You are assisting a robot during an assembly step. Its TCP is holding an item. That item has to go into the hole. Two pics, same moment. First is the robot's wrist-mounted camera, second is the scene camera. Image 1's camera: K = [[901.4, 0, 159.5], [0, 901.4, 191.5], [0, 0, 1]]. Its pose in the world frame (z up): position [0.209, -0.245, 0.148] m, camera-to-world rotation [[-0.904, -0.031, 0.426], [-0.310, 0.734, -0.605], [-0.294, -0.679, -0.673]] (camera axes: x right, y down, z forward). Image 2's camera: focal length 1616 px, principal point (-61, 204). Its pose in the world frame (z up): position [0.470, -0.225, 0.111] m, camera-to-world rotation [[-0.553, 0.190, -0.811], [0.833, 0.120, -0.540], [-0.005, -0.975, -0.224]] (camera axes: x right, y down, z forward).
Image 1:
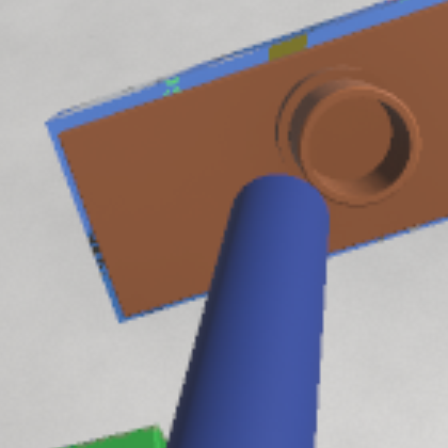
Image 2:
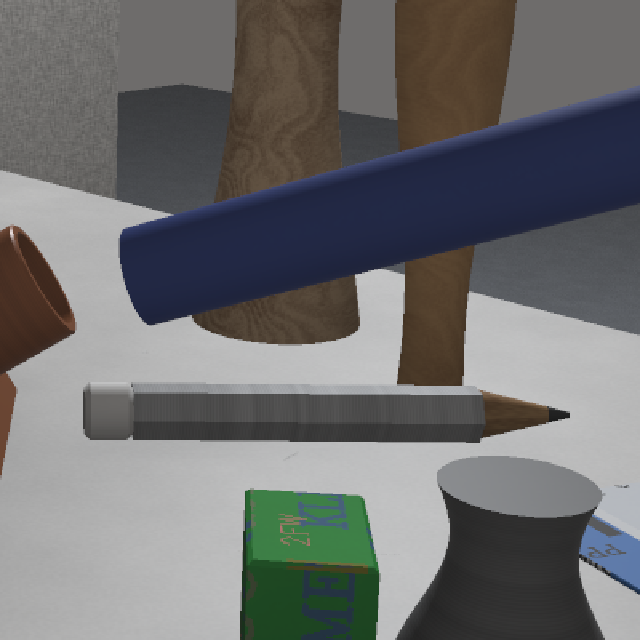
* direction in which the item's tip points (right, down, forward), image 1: [0.19, -0.45, 0.87]
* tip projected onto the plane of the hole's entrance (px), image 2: (52, 326)
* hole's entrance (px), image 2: (44, 277)

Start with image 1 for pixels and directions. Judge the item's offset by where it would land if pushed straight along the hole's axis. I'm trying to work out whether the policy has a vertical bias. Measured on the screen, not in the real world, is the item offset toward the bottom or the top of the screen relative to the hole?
Bottom

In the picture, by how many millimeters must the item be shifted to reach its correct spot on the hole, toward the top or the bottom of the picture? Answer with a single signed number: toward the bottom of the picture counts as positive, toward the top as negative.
-9 mm
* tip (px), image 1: (279, 218)
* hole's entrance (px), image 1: (359, 147)
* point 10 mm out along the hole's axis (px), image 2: (96, 248)
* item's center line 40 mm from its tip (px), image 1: (252, 378)
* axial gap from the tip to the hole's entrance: 16 mm
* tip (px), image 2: (139, 276)

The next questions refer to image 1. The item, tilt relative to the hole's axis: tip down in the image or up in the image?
up

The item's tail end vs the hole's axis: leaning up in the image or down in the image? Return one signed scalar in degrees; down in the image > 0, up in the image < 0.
+15
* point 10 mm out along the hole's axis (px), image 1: (370, 157)
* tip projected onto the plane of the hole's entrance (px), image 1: (271, 197)
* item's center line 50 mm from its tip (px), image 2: (465, 190)

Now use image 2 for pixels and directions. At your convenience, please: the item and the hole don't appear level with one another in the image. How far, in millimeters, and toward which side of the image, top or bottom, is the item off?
Toward the bottom, 7 mm

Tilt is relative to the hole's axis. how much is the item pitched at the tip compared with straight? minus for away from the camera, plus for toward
-11°

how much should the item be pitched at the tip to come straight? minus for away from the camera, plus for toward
+11°
